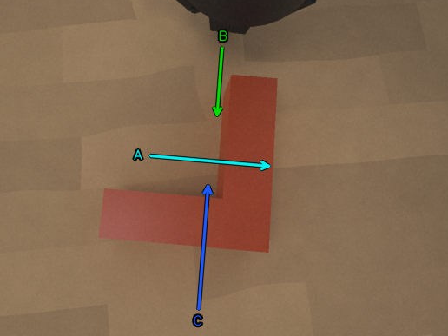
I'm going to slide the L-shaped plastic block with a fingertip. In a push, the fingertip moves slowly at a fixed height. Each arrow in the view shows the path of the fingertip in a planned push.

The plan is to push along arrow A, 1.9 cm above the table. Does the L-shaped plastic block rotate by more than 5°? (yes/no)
yes
